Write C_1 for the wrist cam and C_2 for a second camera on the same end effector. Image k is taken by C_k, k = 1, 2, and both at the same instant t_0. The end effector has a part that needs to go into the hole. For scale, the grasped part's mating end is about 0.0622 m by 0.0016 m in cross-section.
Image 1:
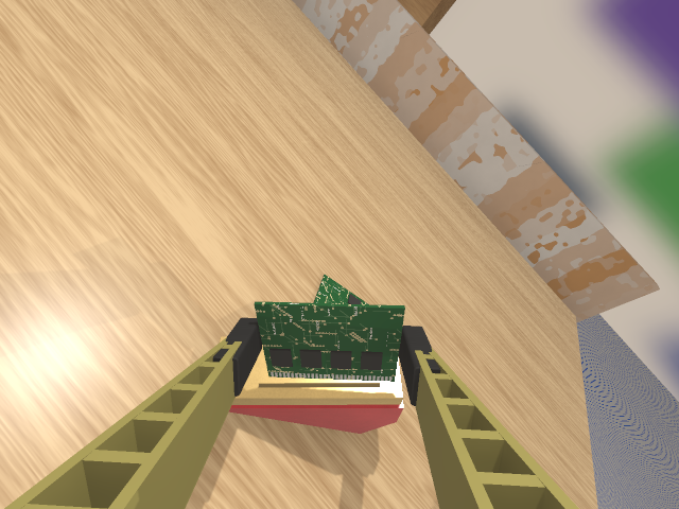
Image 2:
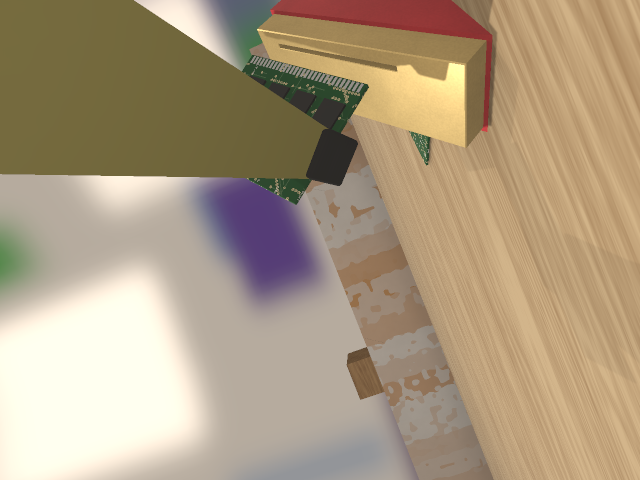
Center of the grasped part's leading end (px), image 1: (331, 378)
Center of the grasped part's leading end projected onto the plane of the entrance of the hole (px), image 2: (319, 54)
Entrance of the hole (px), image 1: (319, 385)
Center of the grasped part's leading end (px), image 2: (304, 69)
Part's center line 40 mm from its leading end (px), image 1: (329, 320)
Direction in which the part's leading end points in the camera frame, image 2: [0.52, -0.85, 0.04]
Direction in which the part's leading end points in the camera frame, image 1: [0.01, 0.82, 0.57]
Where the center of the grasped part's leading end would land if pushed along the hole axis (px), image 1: (331, 384)
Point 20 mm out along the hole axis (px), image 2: (297, 88)
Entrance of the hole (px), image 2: (330, 56)
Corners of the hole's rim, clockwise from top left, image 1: (260, 383), (378, 383), (378, 387), (259, 387)

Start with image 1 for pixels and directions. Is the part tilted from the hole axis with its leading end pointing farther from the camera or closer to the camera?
Closer

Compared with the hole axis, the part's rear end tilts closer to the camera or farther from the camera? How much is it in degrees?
Farther, 15 deg
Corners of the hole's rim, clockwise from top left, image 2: (279, 44), (394, 66), (395, 71), (280, 48)

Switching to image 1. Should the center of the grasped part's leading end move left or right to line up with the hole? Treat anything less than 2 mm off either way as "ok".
Left

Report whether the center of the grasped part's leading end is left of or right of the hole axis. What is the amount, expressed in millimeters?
Right, 6.2 mm
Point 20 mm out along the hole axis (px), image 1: (318, 370)

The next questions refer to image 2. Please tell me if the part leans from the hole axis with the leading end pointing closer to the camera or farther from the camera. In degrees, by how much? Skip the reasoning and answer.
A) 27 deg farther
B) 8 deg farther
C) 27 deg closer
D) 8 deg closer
D
